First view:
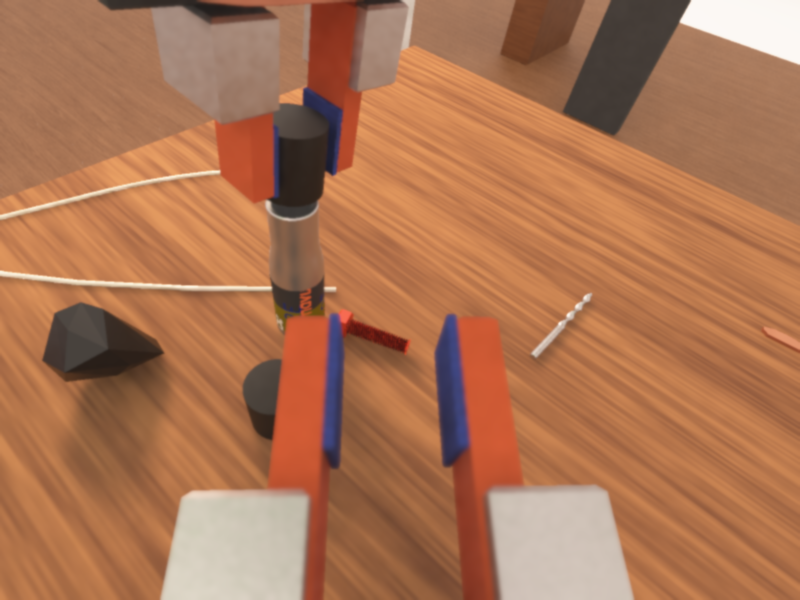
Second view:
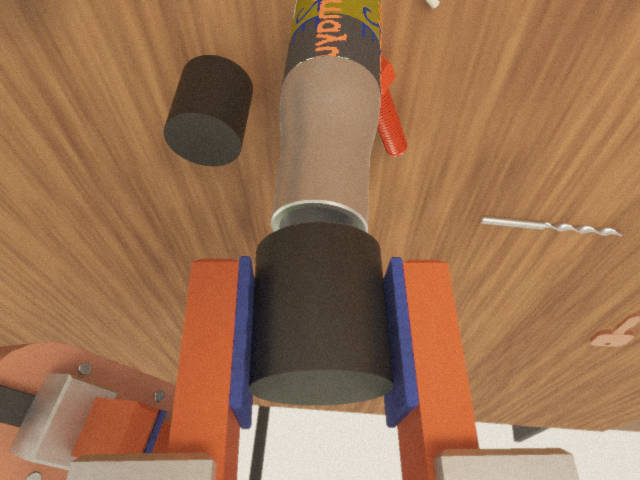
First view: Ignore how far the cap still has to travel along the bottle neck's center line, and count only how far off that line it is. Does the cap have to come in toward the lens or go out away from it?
in

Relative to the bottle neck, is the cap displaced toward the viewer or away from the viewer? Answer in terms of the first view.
Away from the viewer

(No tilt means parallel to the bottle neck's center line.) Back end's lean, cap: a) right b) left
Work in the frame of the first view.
a

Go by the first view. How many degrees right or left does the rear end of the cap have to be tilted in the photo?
4.6° left.

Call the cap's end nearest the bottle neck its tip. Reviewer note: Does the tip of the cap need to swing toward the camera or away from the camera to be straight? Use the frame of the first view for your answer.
The tip needs to swing 2.9° away from the camera.
